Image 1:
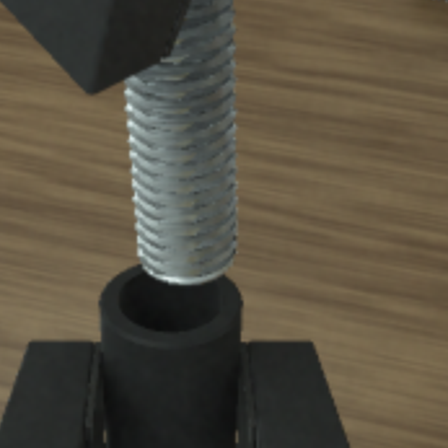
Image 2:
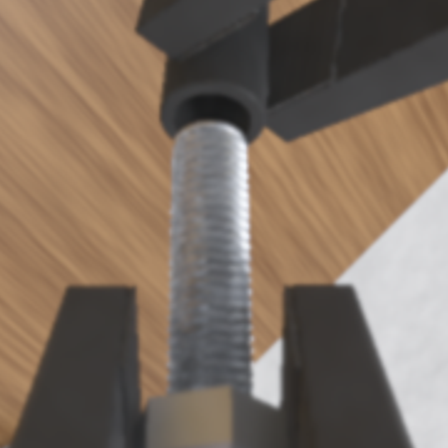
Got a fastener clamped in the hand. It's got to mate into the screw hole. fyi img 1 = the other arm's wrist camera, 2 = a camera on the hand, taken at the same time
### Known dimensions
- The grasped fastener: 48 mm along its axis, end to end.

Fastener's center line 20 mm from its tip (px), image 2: (209, 268)

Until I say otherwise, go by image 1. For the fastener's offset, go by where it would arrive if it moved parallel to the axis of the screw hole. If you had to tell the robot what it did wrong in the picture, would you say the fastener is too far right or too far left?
I'd say it's too far right.

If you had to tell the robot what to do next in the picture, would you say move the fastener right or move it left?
I'd say move it left.
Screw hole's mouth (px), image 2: (212, 120)
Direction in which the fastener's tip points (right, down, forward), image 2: [0.00, -0.80, 0.60]
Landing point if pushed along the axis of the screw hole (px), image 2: (212, 108)
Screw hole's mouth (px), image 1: (170, 298)

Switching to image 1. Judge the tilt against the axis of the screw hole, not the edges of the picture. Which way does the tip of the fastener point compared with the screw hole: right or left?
Right

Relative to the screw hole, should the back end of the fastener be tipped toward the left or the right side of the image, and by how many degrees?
Toward the right side, 2.6 degrees
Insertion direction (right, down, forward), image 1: [0.00, 0.80, 0.60]
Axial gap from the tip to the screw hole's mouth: 7 mm
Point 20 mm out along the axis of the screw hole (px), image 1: (170, 128)
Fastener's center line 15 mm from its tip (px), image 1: (182, 124)
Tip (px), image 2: (209, 145)

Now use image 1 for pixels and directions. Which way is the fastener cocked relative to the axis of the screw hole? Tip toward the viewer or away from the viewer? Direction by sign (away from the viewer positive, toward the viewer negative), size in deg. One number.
2.4

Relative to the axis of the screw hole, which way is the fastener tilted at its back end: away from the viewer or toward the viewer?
Toward
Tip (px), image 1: (188, 256)

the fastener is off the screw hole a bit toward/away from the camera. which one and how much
toward, 2 mm
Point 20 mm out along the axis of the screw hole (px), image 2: (203, 235)
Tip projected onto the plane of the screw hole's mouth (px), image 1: (187, 308)
